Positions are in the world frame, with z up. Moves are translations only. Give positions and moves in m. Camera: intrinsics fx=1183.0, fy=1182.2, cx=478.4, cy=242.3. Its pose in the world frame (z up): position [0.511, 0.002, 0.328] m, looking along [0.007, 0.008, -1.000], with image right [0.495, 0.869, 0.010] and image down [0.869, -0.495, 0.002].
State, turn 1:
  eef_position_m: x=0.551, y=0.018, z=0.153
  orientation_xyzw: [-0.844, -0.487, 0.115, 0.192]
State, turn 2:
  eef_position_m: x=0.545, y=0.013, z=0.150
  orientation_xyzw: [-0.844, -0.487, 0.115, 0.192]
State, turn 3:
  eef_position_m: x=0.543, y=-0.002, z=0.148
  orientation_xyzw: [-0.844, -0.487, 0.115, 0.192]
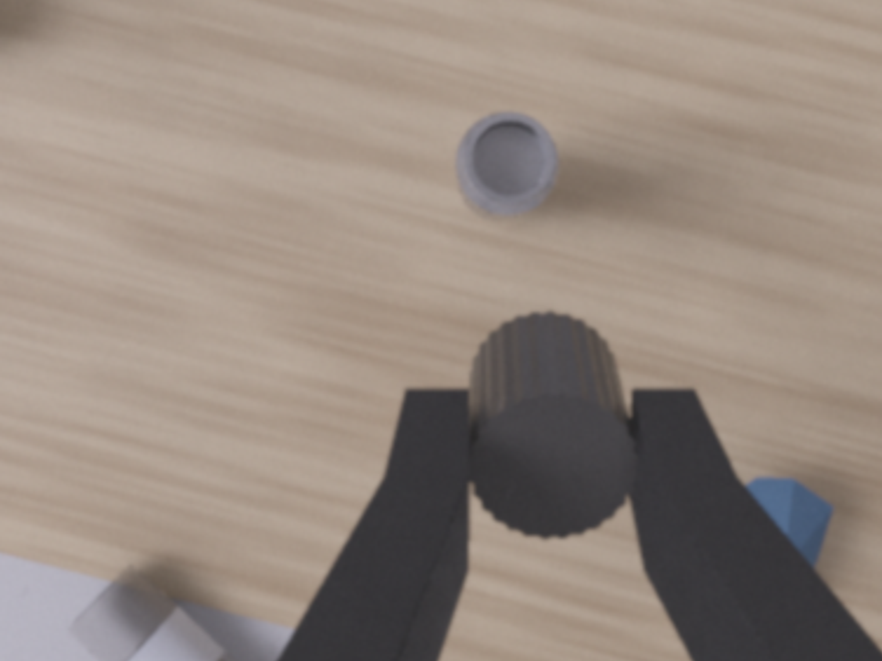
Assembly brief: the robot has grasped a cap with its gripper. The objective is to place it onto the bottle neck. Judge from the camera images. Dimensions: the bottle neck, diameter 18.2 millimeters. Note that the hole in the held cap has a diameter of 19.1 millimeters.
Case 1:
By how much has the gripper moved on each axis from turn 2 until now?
x=-0.002, y=-0.015, z=-0.002
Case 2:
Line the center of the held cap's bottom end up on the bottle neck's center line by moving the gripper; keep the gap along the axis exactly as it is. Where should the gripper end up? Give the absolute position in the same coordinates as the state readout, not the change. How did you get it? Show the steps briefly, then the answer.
Now at x=0.543, y=-0.002, z=0.148
Move by x=-0.036, y=0.016, z=0.000
x: 0.543 - 0.036 = 0.507
y: -0.002 + 0.016 = 0.014
z: 0.148 + 0.000 = 0.148
So: x=0.507, y=0.014, z=0.148
